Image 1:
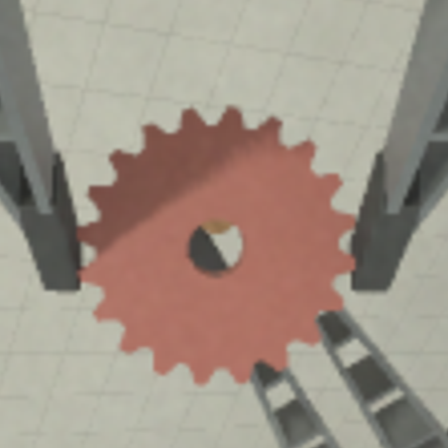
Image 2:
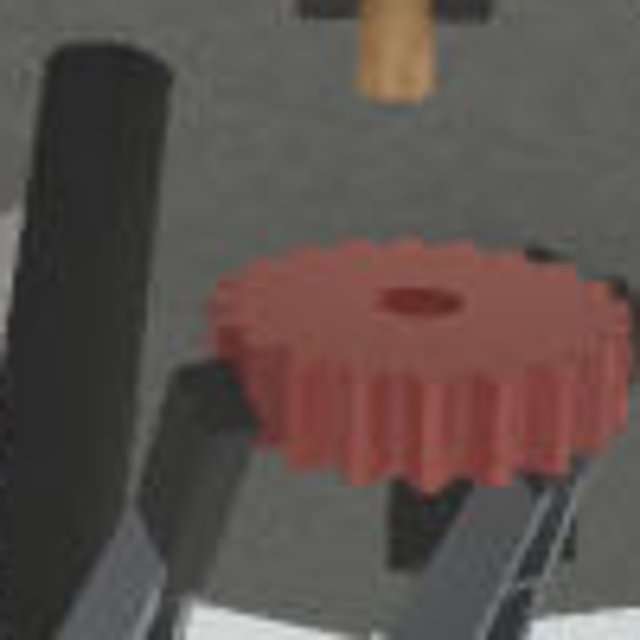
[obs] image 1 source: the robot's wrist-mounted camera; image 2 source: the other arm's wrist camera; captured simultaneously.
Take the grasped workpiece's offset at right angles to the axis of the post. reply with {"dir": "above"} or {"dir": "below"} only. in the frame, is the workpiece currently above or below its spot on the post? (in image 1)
{"dir": "below"}
